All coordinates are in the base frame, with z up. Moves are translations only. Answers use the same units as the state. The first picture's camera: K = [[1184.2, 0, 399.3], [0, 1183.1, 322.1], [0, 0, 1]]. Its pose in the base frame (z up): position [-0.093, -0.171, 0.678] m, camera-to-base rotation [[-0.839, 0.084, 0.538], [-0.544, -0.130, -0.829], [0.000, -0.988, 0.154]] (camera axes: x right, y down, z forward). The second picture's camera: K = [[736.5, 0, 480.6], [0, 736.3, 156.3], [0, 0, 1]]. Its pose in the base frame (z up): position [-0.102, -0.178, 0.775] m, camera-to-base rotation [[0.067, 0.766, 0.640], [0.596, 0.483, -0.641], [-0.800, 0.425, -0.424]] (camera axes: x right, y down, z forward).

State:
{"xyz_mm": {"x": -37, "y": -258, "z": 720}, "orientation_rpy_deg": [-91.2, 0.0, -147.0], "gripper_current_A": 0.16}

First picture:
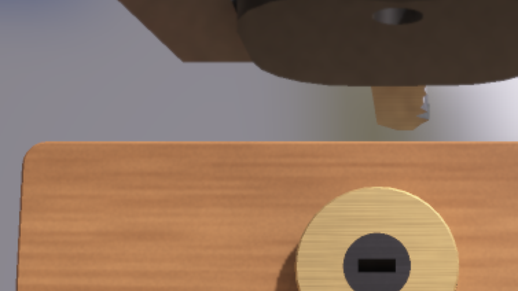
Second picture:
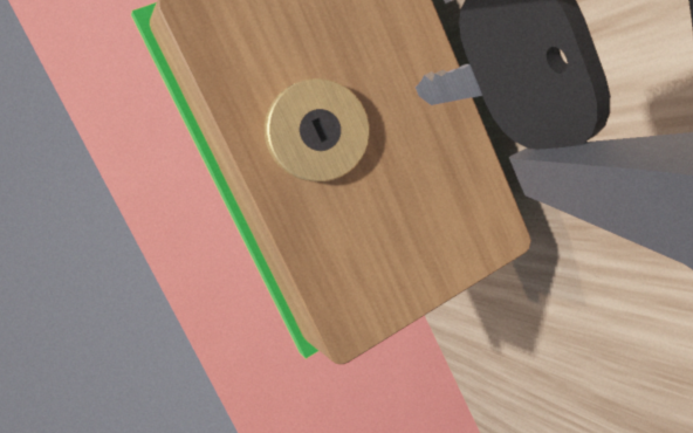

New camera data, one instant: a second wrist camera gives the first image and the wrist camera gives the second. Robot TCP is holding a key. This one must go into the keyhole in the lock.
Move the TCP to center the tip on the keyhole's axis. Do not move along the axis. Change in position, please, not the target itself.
{"x": 4, "y": 3, "z": 0}
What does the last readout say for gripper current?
0.16 A
